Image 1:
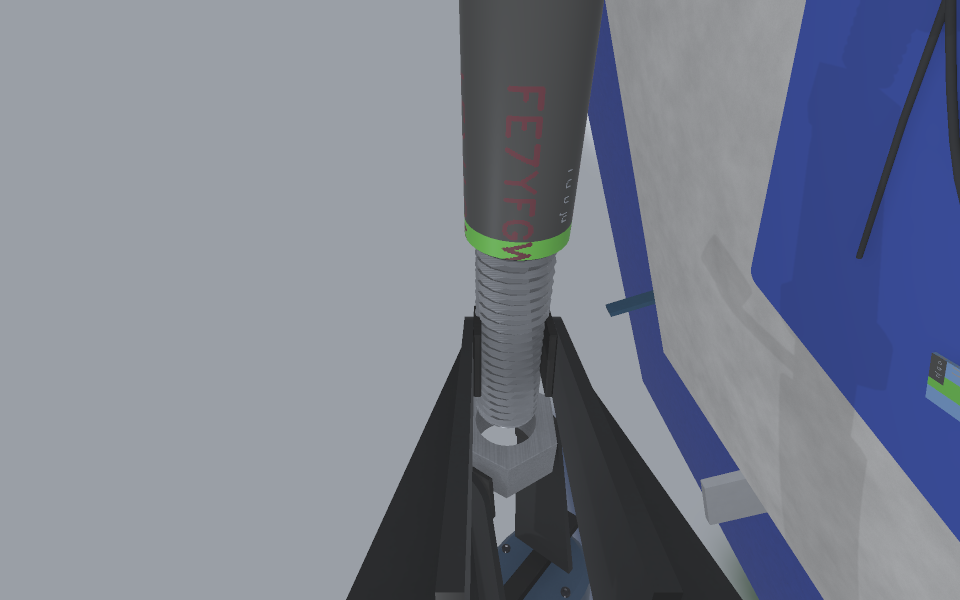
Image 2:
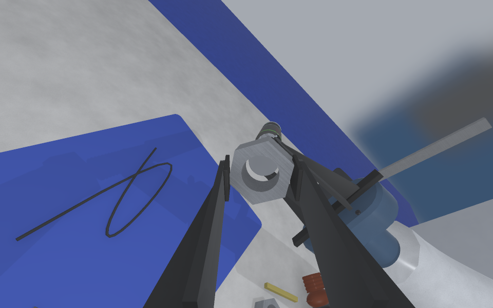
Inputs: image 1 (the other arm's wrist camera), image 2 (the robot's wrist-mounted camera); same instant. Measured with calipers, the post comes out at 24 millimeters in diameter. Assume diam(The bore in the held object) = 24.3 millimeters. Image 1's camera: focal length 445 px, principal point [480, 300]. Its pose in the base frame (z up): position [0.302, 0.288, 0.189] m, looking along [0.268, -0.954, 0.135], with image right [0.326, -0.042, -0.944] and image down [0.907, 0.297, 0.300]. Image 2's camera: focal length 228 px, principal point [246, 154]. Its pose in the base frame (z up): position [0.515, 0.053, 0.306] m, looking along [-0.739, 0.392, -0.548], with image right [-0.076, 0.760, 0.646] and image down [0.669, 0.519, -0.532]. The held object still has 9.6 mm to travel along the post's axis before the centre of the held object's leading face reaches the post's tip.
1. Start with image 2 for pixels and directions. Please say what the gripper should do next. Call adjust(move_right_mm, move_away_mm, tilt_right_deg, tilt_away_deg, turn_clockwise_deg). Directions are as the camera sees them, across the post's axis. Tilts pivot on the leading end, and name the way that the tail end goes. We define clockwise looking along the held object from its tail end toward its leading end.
adjust(0.0, 0.0, 0, 0, 0)
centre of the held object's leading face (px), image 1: [505, 419]
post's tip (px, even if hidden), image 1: [506, 404]
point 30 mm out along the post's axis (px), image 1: [504, 448]
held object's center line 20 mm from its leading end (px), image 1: [504, 447]
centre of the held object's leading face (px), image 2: [262, 165]
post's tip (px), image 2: [263, 161]
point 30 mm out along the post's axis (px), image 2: [260, 174]
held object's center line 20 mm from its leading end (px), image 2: [260, 173]
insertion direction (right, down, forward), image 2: [0.14, -0.23, 0.96]
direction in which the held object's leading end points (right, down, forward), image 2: [0.14, -0.23, 0.96]
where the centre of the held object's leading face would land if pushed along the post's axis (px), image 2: [263, 161]
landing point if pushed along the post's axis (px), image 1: [506, 404]
